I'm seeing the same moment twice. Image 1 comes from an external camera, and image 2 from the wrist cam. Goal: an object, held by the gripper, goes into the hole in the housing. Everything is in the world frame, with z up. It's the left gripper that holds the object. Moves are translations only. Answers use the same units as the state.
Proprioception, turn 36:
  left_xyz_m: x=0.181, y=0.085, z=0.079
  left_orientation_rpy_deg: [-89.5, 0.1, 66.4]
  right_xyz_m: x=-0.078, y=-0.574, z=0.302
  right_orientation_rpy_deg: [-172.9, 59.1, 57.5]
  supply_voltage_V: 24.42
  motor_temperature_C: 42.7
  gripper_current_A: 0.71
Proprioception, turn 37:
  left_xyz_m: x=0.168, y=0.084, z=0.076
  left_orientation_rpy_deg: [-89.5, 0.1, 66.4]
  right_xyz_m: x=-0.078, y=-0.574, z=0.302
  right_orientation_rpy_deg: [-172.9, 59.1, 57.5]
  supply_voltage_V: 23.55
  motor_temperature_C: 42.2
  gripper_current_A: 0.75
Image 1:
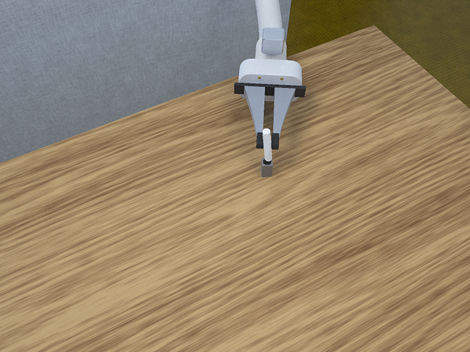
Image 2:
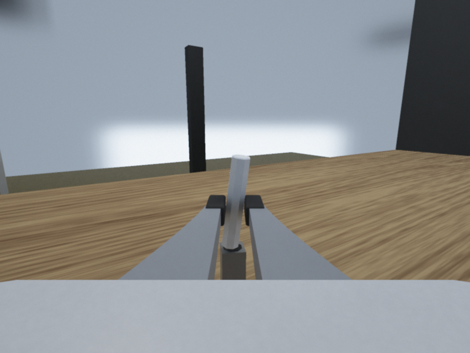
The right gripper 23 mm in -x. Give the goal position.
x=-0.101, y=-0.574, z=0.302
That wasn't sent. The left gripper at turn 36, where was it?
x=0.181, y=0.085, z=0.079
